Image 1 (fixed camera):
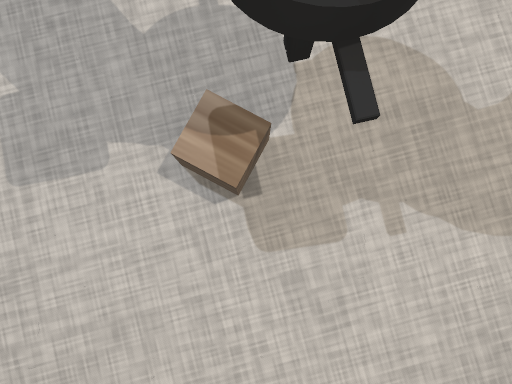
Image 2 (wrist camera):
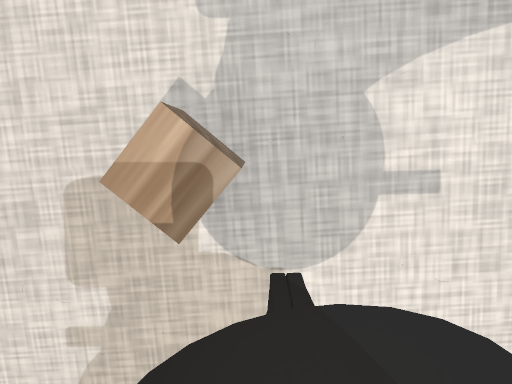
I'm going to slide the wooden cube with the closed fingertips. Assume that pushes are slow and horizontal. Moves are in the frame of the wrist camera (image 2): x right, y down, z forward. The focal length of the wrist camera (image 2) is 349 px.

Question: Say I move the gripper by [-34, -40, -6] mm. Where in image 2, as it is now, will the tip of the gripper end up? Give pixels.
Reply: [205, 191]

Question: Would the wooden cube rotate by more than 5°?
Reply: No

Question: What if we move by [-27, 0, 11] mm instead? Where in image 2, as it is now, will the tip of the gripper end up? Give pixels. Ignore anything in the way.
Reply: [225, 279]

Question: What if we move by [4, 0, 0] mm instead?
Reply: [296, 285]

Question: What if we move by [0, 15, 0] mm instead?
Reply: [285, 321]
